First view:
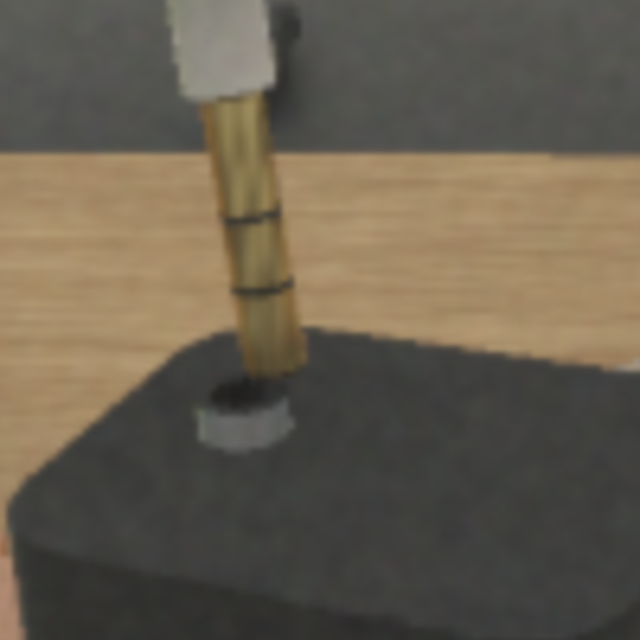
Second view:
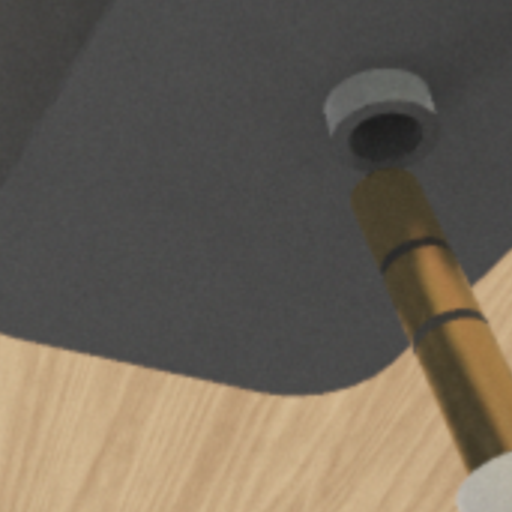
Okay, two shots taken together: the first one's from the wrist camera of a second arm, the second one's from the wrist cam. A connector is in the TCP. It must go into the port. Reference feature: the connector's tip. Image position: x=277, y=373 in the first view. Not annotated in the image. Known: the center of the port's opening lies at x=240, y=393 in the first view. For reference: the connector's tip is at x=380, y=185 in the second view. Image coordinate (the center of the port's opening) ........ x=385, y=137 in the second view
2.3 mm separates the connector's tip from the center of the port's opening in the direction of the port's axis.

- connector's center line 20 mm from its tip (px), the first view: x=245, y=183
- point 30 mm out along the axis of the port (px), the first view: x=212, y=118
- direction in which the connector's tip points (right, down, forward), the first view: [0.17, 0.97, 0.17]
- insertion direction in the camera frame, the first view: [0.11, 0.95, 0.31]
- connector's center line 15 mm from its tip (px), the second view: x=442, y=319
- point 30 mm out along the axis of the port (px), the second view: x=466, y=450
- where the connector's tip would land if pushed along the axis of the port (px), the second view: x=375, y=166
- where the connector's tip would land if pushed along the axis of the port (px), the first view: x=279, y=393

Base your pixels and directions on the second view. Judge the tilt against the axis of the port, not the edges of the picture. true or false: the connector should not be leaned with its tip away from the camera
true

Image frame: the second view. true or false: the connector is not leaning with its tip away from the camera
false

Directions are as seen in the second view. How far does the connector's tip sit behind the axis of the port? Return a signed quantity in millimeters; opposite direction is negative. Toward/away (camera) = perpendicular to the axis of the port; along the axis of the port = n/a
3.7

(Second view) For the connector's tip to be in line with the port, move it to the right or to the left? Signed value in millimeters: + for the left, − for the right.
-1.5

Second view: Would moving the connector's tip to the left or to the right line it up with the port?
right

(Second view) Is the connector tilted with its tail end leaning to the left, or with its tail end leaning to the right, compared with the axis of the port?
right

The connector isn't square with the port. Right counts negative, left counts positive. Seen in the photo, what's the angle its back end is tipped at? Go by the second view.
-9°

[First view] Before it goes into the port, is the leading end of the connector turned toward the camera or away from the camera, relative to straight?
toward

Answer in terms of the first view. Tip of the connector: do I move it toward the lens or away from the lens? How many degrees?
Away from the lens, 8°
